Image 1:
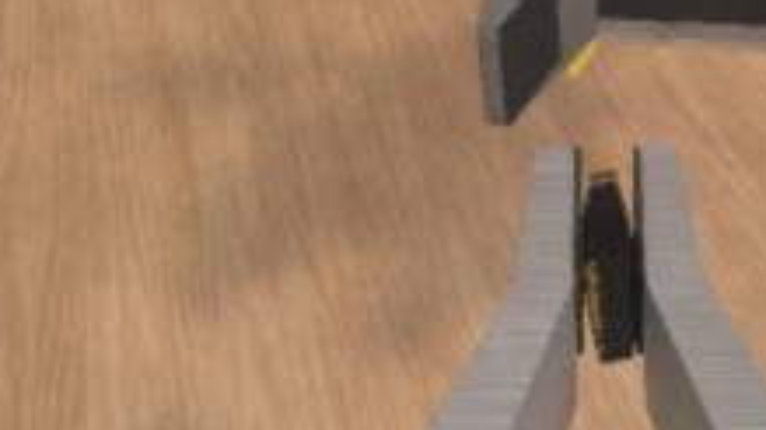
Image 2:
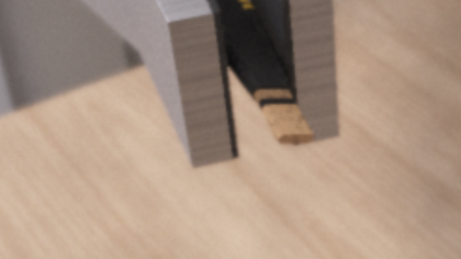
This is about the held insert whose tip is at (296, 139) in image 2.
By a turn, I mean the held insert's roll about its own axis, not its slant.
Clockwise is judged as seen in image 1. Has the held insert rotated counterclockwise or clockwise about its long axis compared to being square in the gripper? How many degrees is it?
counterclockwise, 13 degrees
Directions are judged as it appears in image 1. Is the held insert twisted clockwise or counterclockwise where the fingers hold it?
counterclockwise
